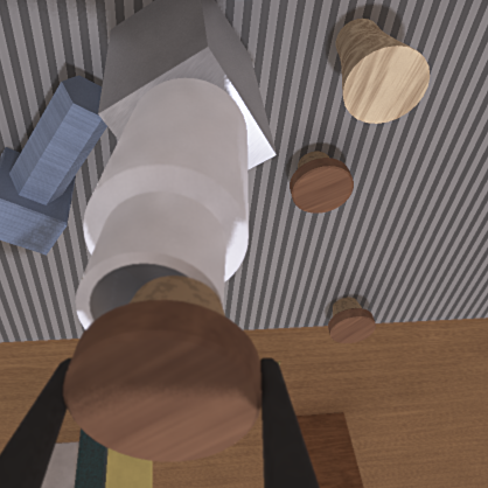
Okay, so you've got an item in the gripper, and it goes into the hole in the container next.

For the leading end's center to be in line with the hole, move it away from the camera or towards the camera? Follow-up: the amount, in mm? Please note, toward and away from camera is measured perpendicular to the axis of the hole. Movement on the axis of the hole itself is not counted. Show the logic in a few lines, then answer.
Leading end at (177, 311), hole at (149, 310)
Gap along the axis ≈ 0.2 mm
Pushed straight in, it lands at (177, 310)
Its miss has a component of 4.5 px towards the camera
Scale that way ≈ 3.0 px/mm
Offset = 4.5 / 3.0 = 1.5 mm
Answer: away, 1.5 mm
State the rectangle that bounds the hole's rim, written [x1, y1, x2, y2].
[89, 263, 209, 352]
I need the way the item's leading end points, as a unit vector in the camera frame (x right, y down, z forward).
[0.00, -0.52, 0.86]
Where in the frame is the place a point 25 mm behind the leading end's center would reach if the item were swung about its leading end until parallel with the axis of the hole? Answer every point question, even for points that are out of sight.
(164, 395)
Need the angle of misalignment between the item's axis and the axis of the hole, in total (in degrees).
0°
